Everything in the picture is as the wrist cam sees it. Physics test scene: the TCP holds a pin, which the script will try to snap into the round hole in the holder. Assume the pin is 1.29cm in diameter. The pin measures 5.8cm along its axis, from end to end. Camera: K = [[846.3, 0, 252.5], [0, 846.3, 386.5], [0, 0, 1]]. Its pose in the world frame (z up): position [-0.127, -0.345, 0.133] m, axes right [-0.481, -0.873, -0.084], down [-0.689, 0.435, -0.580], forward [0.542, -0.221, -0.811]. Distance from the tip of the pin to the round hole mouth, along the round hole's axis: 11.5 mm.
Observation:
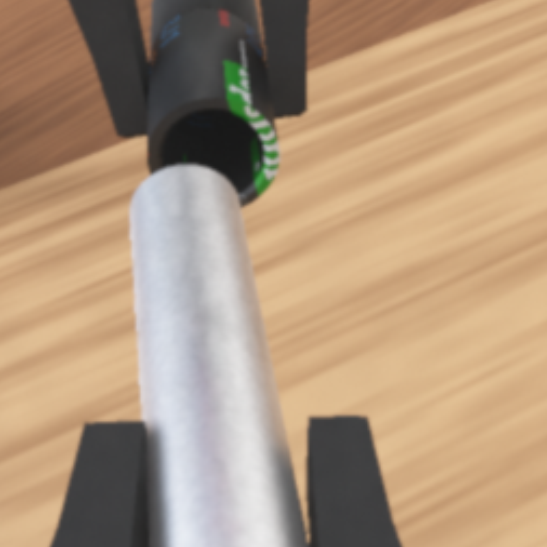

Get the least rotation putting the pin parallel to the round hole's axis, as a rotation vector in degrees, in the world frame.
[0, 1, -4]

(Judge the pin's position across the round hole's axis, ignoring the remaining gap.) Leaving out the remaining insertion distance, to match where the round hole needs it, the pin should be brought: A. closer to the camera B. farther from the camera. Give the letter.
B

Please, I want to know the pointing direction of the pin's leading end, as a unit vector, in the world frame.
[0.93, -0.35, -0.09]

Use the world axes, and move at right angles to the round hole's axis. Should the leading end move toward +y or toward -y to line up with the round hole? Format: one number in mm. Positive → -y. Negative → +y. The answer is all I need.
3.3

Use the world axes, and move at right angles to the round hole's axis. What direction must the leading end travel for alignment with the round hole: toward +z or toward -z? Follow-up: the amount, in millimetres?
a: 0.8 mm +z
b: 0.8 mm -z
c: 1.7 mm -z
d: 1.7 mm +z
c

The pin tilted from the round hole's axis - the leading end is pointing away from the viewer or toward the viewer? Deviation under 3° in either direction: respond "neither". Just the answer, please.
neither

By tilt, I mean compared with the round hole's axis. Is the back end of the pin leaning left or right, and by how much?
Right, 4°

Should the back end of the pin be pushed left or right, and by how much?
Left, 4°
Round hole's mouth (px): (213, 159)
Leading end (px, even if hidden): (184, 204)
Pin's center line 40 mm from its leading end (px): (220, 478)
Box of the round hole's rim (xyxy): [161, 111, 265, 202]
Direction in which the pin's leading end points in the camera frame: [-0.13, -0.74, 0.66]
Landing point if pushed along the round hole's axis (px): (183, 150)
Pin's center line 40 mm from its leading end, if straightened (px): (189, 479)
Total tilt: 4°
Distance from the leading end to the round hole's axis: 4.1 mm
